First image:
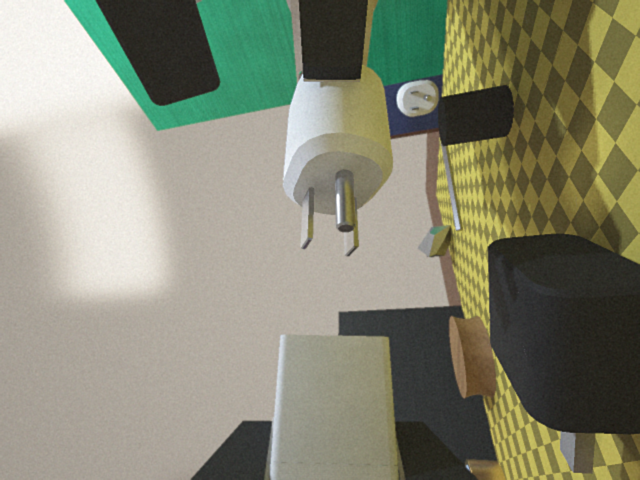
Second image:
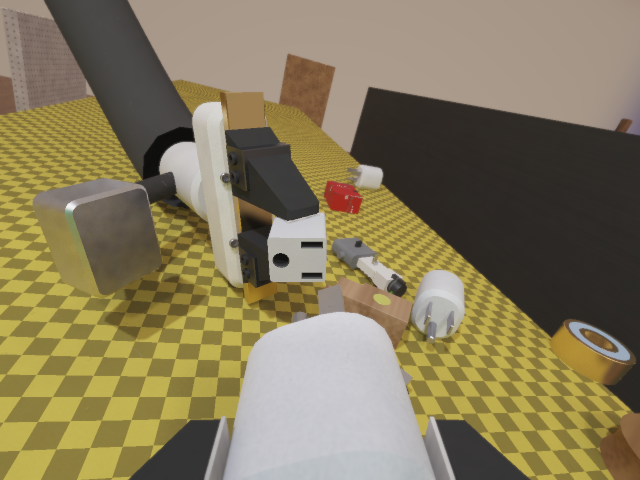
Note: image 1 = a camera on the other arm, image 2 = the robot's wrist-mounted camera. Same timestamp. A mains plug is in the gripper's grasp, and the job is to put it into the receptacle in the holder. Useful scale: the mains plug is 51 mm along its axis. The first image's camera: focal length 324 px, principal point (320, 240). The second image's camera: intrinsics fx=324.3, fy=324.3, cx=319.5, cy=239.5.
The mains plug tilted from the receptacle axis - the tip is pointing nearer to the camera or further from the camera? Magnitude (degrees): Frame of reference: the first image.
Nearer, 1°
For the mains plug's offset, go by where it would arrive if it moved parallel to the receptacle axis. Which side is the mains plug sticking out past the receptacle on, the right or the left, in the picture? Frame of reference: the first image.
right
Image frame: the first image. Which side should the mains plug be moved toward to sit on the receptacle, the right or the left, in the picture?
left
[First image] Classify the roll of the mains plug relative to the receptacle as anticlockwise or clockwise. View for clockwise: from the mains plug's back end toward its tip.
Anticlockwise
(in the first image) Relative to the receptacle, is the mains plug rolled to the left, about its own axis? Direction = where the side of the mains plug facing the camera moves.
No
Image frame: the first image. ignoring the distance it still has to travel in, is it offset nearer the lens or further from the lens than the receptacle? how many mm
further from the lens, 7.7 mm
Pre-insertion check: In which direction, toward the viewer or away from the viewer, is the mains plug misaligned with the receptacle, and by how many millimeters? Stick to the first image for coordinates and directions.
Away from the viewer, 7.7 mm
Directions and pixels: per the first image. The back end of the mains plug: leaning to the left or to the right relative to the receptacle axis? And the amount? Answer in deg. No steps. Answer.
Left, 1°
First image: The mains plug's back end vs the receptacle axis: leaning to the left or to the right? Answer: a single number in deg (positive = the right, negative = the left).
-1
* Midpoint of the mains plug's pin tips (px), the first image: (336, 239)
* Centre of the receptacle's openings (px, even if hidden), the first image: (333, 345)
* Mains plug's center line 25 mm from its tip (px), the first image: (335, 163)
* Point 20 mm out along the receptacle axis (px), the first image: (333, 251)
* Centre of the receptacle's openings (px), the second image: (297, 260)
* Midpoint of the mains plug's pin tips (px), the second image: (319, 311)
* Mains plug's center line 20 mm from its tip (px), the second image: (322, 367)
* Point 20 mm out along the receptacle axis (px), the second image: (293, 294)
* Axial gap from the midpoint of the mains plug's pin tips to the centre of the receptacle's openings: 26.9 mm
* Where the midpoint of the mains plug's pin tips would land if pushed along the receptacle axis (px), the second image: (319, 263)
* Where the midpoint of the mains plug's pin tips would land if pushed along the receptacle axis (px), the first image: (336, 352)
